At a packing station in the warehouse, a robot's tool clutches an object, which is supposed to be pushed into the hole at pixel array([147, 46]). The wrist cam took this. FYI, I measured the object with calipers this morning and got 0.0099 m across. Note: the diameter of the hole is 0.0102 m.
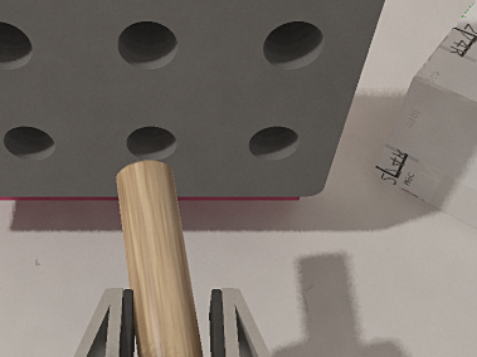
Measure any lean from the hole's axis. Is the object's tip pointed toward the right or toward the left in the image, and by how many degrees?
Toward the left, 9.1°
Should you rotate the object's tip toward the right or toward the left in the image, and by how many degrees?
Toward the right, 9.1°
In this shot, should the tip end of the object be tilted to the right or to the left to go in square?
It should be tilted to the right.
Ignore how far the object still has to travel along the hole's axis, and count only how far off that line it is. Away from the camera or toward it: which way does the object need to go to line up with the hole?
toward
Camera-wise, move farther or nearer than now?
Nearer
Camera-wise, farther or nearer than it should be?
Farther
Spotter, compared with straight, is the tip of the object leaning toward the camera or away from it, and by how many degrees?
Toward the camera, 12.0°
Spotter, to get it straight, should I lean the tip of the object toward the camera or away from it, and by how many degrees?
Away from the camera, 12.0°
